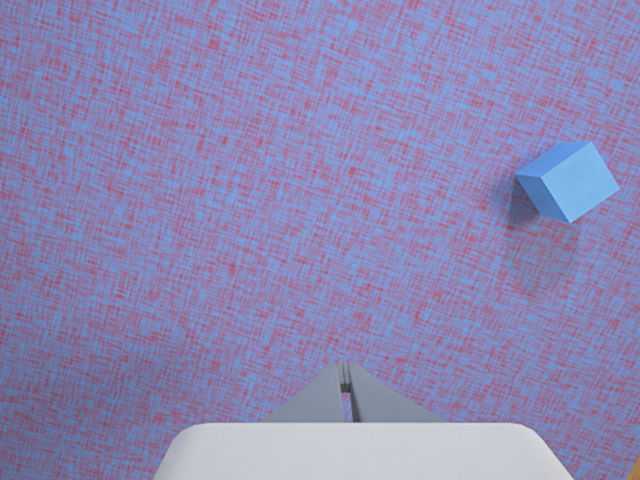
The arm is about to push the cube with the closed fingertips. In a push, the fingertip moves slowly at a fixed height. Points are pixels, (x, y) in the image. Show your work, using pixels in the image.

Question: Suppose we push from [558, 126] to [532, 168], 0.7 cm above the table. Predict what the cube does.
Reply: Center of mass: [564, 181]
Looking along the push, its line passes 1.8 cm right of the center of mass.
Pushing on the right turns it counterclockwise.
Answer: It slides, and turns counterclockwise by about 30° (seen from above).
